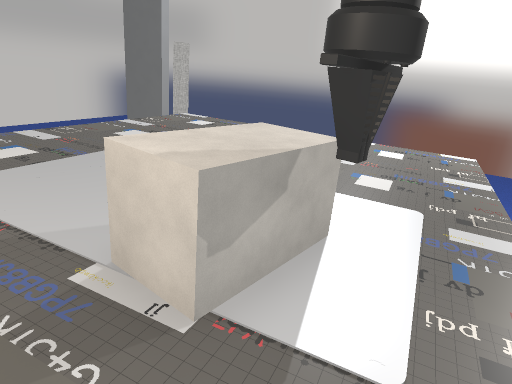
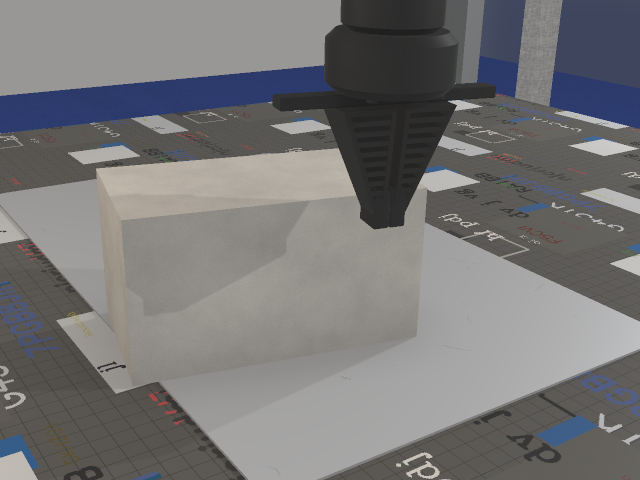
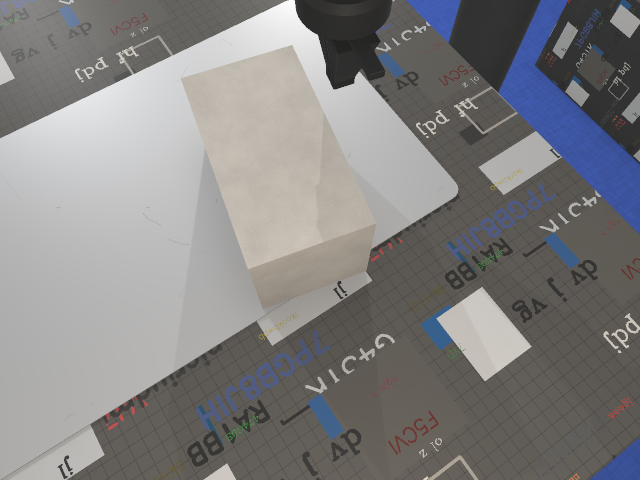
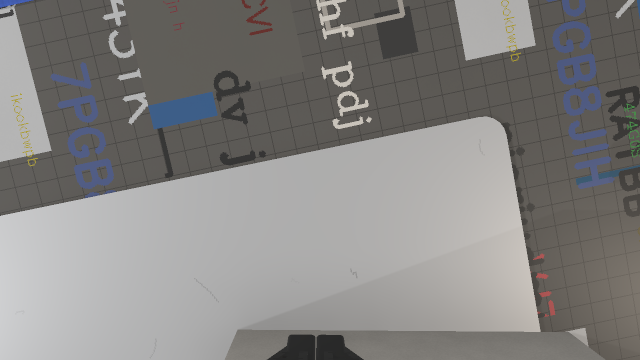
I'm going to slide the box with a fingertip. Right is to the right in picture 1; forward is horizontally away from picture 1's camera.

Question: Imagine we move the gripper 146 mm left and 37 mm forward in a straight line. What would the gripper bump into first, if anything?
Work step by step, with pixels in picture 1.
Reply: Path of the gripper's tip: (351, 159) to (162, 133)
Height above the table: 84 mm to 84 mm
After 18 mm, a finger hits the box at (321, 143).
Answer: The box
